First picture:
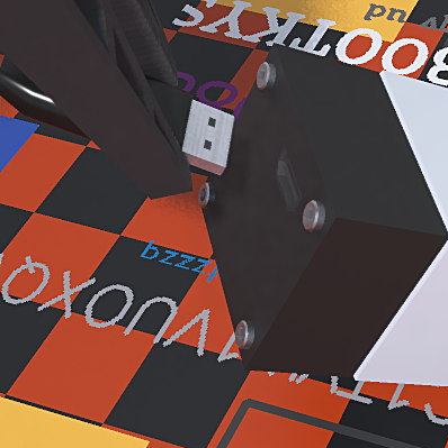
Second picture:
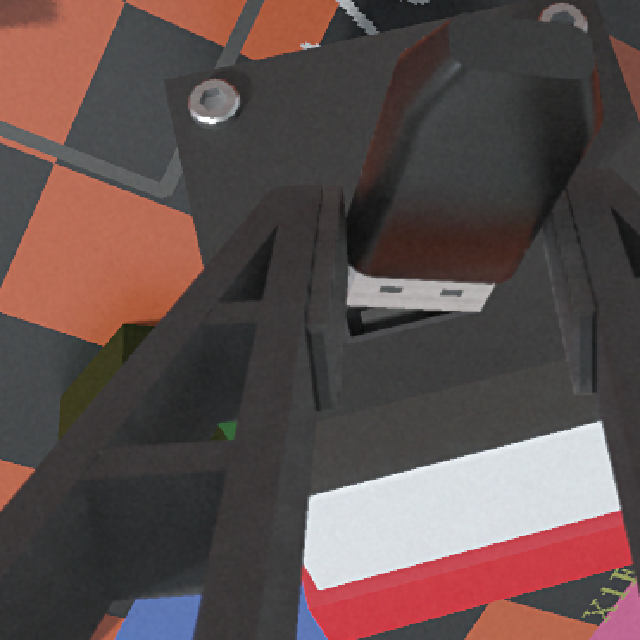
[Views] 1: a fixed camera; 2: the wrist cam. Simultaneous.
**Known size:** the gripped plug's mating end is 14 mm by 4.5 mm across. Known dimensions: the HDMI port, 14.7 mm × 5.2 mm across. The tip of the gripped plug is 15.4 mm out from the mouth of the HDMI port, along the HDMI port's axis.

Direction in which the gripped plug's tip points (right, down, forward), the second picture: [-0.27, 0.40, 0.88]
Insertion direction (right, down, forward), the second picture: [-0.02, 0.36, 0.93]
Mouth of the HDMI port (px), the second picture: [408, 302]
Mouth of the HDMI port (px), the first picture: [287, 182]
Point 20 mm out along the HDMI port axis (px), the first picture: [194, 164]
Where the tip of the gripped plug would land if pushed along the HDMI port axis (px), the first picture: [298, 163]
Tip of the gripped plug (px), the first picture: [227, 148]
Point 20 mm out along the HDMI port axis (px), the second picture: [397, 221]
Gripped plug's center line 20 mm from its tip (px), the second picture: [456, 190]
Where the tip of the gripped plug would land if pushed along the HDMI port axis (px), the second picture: [418, 346]

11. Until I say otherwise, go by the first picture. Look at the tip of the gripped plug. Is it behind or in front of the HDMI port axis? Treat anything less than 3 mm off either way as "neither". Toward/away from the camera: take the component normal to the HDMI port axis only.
In front

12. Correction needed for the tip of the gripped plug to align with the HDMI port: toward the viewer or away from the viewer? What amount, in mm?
3.6 mm away

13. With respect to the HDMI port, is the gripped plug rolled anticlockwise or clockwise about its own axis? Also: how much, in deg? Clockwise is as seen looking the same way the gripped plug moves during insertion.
11° clockwise
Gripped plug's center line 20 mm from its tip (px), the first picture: [124, 109]

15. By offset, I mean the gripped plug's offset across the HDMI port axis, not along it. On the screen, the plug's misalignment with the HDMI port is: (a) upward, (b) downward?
(a) upward

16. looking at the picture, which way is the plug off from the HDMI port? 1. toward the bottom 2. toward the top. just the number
2
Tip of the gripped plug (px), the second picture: [411, 290]

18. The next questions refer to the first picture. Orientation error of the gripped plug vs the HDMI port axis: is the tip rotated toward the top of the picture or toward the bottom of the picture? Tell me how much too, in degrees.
10° down

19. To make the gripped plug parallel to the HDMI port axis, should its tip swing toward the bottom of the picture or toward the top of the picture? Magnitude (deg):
10° up

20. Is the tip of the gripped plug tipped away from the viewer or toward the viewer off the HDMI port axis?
Toward

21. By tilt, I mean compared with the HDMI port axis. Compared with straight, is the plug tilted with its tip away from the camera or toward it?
It's tilted with its tip toward the camera.
